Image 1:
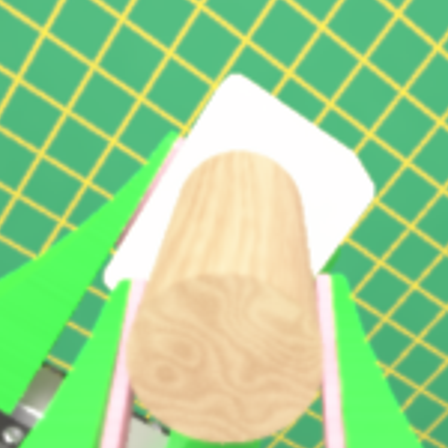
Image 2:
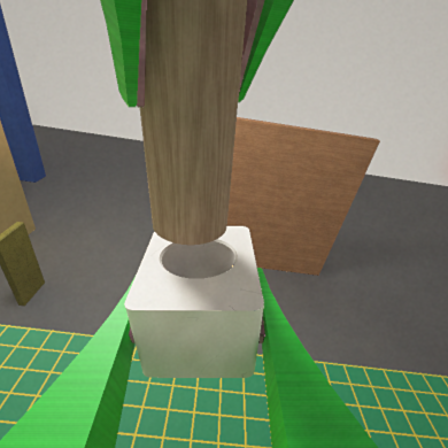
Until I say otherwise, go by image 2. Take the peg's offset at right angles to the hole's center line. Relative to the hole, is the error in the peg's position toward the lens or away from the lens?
Away from the lens

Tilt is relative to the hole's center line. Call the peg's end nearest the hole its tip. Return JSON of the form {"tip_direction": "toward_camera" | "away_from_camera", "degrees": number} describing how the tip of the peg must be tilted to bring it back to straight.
{"tip_direction": "toward_camera", "degrees": 4}

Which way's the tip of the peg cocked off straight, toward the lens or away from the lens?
Away

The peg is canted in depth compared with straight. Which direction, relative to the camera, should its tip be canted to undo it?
Toward the camera

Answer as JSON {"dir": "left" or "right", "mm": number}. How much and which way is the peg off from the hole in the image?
{"dir": "left", "mm": 2}

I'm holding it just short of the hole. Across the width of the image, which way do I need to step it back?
To the right.

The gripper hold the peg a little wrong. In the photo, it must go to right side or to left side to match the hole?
Right side

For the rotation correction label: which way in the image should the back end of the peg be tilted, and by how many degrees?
Left, 3°

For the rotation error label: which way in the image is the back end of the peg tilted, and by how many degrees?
Right, 3°

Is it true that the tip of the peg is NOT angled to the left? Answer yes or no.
no
